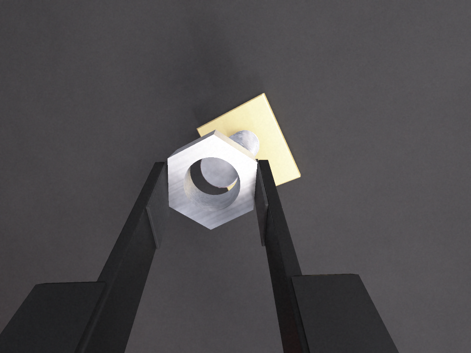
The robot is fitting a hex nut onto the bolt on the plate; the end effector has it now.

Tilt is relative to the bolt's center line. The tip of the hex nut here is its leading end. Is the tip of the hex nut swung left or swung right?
It's swung left.
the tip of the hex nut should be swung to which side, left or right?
right
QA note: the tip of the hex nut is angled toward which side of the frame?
Left
